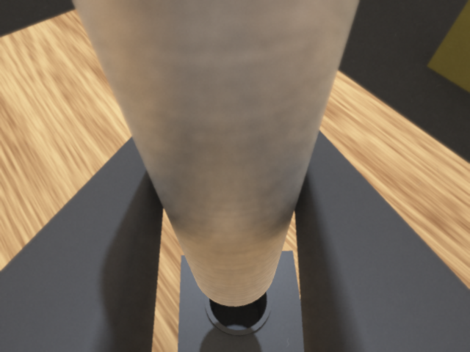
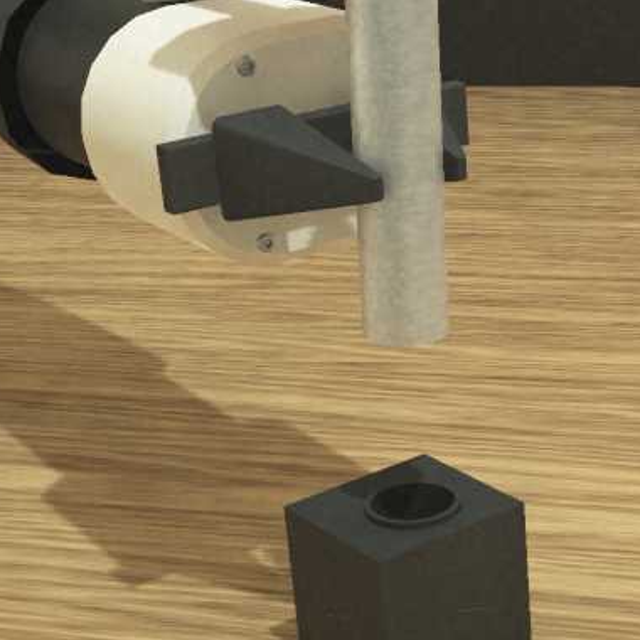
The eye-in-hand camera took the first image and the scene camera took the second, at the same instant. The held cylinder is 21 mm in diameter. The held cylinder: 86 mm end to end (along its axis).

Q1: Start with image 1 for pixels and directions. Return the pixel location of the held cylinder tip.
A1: (234, 262)
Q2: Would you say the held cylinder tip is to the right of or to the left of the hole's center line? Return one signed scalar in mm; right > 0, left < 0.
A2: -2
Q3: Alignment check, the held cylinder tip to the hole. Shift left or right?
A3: Right
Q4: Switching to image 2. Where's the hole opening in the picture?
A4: (412, 501)
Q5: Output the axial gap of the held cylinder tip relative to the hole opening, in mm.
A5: 45 mm
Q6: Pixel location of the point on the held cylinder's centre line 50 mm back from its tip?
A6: (396, 129)
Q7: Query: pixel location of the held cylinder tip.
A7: (405, 331)
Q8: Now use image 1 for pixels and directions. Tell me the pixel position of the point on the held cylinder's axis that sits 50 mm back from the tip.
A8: (226, 139)
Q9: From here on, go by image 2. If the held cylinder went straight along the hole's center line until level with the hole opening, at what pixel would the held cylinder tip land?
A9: (419, 497)
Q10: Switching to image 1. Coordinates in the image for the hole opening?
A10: (238, 298)
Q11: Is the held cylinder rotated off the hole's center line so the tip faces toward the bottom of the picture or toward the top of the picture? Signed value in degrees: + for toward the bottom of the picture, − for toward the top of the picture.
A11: 0.5
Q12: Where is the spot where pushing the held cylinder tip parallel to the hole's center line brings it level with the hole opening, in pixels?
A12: (232, 299)
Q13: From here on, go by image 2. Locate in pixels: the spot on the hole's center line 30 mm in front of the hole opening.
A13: (403, 391)
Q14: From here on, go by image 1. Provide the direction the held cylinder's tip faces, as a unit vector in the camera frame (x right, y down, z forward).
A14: [0.02, 0.54, 0.84]
